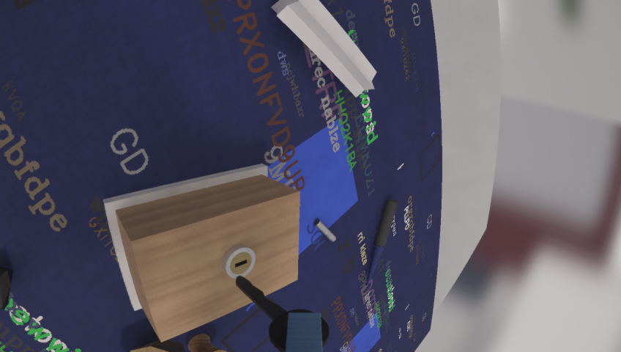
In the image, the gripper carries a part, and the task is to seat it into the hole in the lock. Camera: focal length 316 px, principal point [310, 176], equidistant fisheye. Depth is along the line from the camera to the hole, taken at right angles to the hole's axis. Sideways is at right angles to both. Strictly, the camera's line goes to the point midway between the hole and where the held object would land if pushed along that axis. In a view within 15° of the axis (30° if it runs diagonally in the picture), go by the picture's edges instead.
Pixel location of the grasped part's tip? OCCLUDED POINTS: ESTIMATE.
[238, 277]

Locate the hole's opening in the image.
[241, 263]

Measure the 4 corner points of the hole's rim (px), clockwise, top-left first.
[234, 263], [246, 259], [247, 262], [235, 267]

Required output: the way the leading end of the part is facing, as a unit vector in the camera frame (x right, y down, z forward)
[-0.67, -0.26, 0.69]

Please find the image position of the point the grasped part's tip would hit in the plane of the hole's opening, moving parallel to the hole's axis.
[228, 268]

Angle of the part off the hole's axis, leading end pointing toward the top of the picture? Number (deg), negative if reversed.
1

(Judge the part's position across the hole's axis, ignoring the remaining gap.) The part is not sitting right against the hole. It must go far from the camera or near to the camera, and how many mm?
Far from the camera, by 4.2 mm.

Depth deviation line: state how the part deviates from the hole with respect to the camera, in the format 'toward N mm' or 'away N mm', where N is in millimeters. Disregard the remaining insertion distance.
toward 4.2 mm

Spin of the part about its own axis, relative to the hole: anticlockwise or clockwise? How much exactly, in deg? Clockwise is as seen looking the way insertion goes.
anticlockwise, 3°

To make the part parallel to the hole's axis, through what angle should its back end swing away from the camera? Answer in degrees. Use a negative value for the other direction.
1

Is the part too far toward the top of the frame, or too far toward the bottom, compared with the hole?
Too far toward the bottom

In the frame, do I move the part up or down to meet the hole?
up

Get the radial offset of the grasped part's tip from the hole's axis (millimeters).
7.3 mm
